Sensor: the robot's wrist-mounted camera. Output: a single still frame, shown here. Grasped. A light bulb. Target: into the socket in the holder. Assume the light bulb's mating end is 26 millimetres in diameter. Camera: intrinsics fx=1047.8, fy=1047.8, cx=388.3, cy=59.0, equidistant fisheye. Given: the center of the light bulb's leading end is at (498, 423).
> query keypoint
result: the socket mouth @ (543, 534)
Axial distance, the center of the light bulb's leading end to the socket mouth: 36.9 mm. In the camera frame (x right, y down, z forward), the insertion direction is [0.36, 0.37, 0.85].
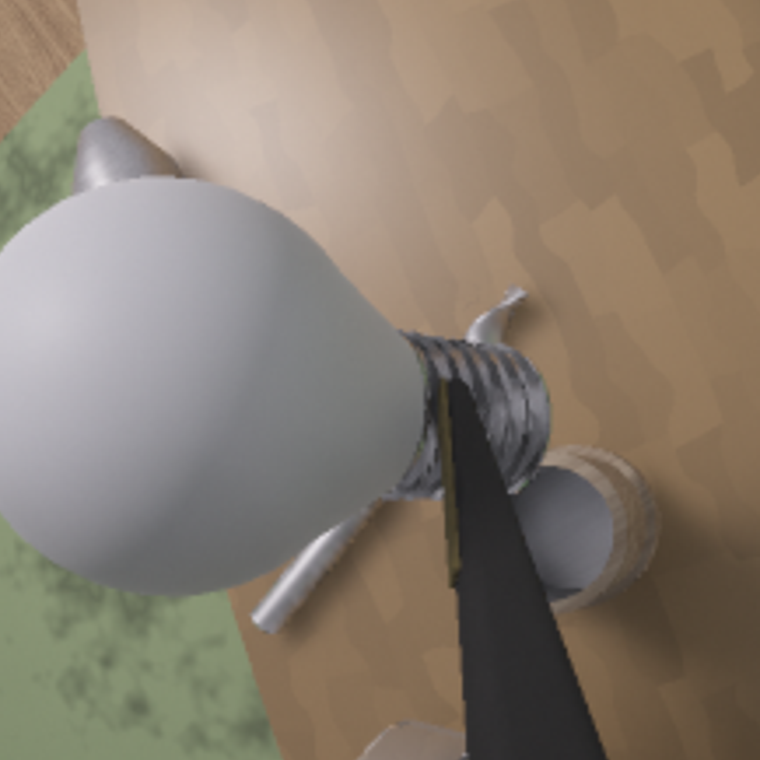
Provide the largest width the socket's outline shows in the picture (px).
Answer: 138 px
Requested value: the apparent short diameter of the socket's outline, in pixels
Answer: 136 px
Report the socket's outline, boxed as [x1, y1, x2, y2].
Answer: [476, 465, 613, 601]
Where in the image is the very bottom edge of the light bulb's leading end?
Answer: (498, 495)
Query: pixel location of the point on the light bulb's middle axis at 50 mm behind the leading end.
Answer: (222, 394)
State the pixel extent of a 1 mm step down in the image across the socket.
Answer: 5.1
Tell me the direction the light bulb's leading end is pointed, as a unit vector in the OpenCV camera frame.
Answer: [0.79, 0.27, 0.54]
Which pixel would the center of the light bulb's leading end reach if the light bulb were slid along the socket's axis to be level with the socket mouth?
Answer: (549, 432)
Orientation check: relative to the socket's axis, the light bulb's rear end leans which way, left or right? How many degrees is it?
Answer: left, 31°
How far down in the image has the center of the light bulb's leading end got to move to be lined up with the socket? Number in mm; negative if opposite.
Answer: 19.9
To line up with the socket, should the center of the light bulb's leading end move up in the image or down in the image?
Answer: down
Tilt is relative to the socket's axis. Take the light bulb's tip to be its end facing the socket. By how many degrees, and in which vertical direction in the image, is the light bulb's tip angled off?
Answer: 2° down
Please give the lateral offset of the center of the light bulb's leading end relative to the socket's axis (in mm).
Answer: 20.0 mm
